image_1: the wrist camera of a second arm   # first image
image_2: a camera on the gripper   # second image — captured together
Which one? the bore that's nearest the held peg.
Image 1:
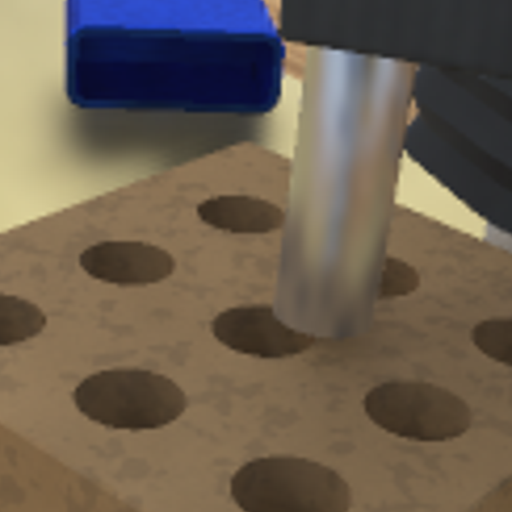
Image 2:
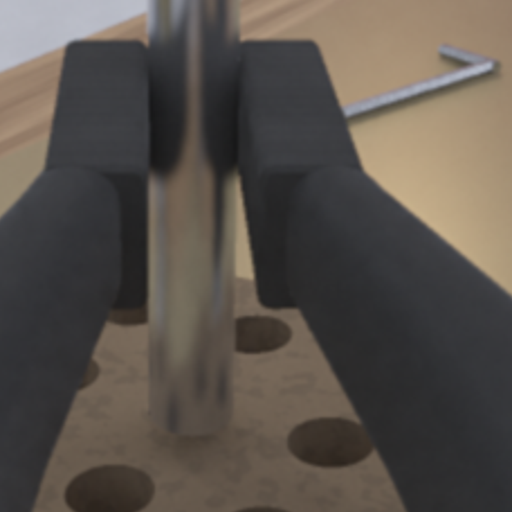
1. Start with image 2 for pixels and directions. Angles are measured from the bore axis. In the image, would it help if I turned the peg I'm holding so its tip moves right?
Yes
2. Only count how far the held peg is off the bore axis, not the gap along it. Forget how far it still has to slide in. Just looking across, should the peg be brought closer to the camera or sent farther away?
farther away
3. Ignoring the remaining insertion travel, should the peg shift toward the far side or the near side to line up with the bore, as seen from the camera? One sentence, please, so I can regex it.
It should shift toward the far side.
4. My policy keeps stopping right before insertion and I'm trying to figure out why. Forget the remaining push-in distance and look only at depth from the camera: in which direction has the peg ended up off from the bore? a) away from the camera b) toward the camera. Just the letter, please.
b
